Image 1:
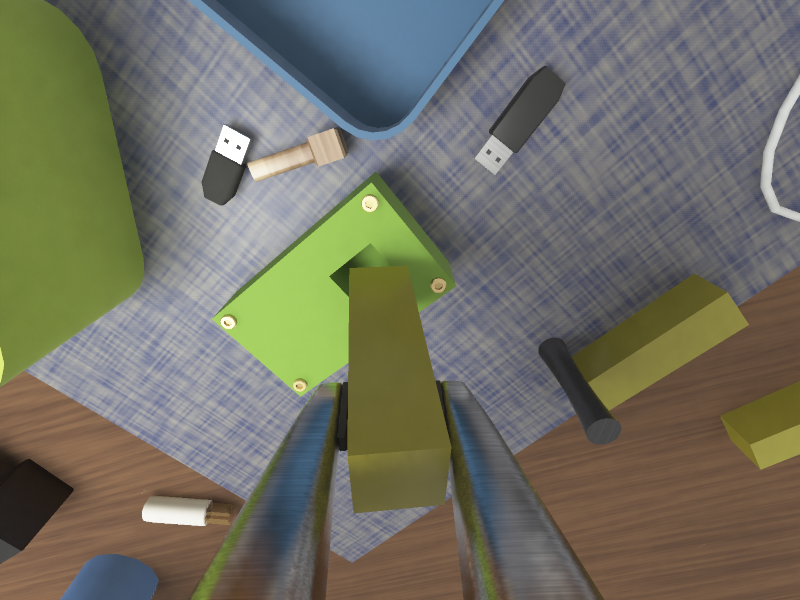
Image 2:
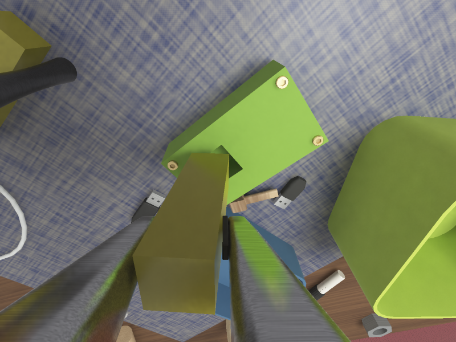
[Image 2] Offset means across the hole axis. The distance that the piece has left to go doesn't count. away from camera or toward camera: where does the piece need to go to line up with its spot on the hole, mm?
away from camera, 1.9 mm
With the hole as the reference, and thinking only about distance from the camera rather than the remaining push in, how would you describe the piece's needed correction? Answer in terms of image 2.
Further from the camera
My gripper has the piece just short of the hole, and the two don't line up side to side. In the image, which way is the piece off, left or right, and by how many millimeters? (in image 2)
Left, 5.2 mm
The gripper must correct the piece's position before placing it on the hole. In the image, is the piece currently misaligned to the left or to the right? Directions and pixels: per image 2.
To the left
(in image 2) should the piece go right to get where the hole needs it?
yes
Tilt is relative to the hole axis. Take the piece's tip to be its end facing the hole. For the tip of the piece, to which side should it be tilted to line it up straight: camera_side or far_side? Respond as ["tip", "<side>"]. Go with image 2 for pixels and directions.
["tip", "camera_side"]
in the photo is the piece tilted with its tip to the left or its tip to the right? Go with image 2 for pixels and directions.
right
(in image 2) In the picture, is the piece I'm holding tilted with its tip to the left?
No
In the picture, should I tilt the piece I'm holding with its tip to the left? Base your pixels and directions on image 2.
Yes
